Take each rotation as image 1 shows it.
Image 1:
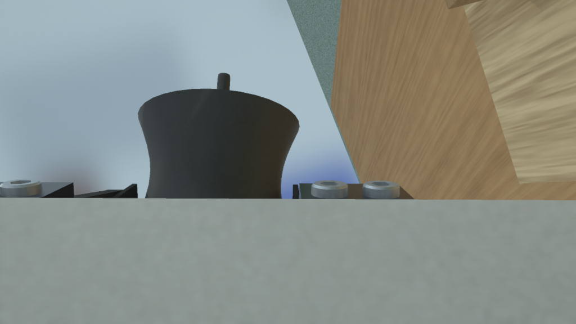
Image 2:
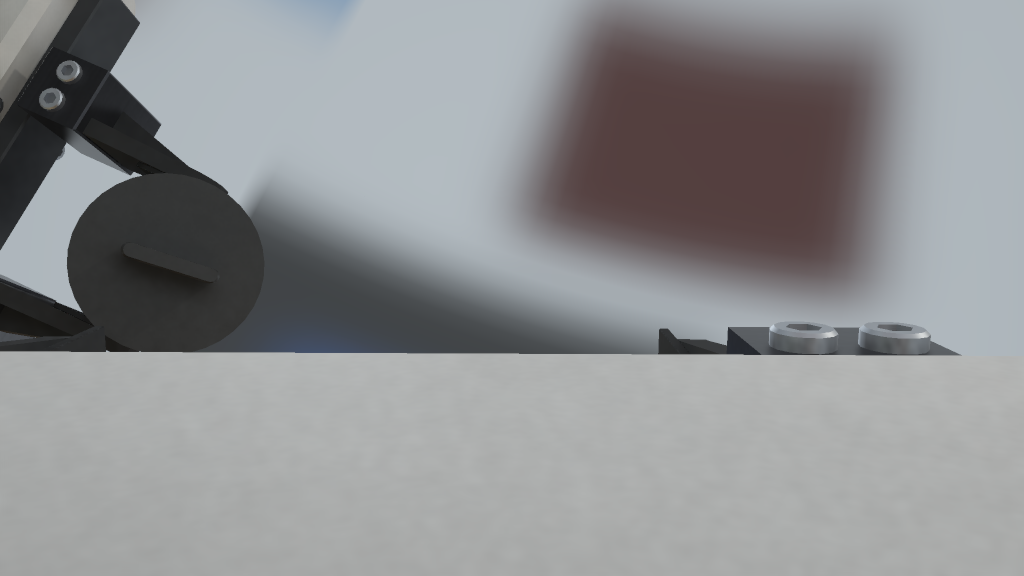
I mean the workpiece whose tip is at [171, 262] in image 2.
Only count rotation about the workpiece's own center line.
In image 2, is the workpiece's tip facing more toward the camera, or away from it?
toward
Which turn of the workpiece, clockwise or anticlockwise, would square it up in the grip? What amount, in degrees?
anticlockwise, 9.4 degrees
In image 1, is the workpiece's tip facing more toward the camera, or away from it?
away
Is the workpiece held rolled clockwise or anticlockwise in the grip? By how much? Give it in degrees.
clockwise, 9.4 degrees
